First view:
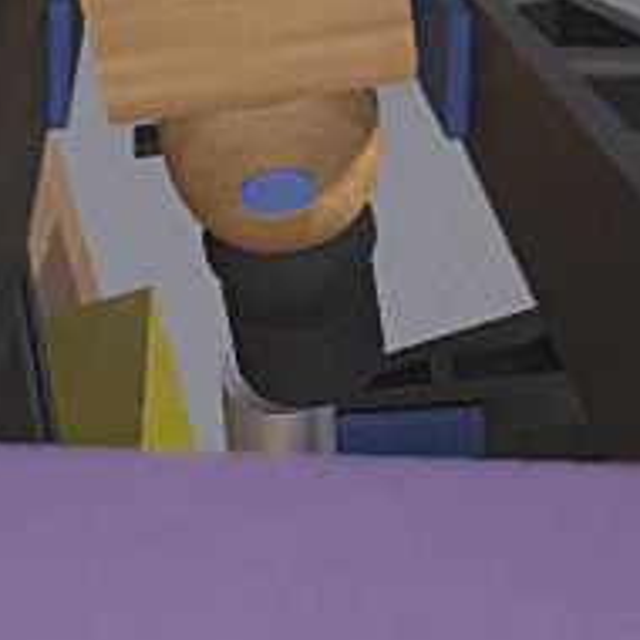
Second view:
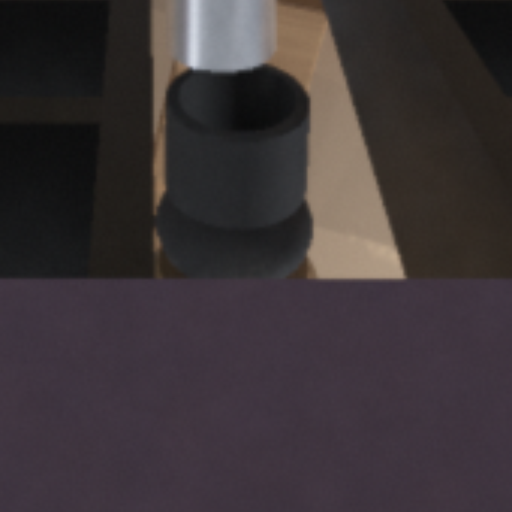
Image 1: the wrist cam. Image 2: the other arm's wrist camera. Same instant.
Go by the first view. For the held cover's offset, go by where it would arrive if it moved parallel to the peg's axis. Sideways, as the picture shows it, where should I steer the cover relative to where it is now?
Further left

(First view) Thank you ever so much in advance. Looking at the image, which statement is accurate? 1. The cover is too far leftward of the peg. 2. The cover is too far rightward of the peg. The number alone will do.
2

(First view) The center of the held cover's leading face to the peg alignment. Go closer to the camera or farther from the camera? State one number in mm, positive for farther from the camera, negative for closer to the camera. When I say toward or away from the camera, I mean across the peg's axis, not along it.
1.7

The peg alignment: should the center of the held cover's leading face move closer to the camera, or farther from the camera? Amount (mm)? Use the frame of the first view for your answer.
Farther, 1.7 mm

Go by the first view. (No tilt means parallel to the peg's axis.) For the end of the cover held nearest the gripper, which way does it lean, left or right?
left

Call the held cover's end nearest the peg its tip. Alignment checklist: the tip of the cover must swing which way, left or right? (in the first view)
left
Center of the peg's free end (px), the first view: (276, 369)
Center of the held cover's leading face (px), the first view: (310, 349)
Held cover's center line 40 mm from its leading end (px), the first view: (260, 77)
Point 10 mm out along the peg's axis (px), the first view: (272, 306)
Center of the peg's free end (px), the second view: (220, 45)
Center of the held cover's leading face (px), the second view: (237, 96)
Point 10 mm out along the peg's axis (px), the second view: (219, 119)
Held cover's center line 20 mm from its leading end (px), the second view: (233, 234)
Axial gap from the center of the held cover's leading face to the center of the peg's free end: 4.8 mm
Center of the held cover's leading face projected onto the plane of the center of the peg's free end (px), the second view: (238, 60)
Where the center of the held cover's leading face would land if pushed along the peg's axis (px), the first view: (311, 379)

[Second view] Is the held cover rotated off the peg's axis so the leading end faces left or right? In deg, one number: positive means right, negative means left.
1

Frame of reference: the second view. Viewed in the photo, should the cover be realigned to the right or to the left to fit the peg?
Left

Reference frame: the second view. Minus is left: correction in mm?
-2.3 mm
